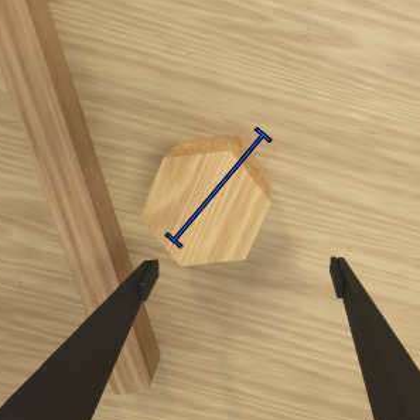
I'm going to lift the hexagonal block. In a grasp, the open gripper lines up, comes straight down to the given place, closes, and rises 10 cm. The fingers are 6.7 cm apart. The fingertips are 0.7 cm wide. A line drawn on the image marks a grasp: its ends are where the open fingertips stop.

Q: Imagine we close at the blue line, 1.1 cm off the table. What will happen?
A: It's held firmly, and lifts cleanly.
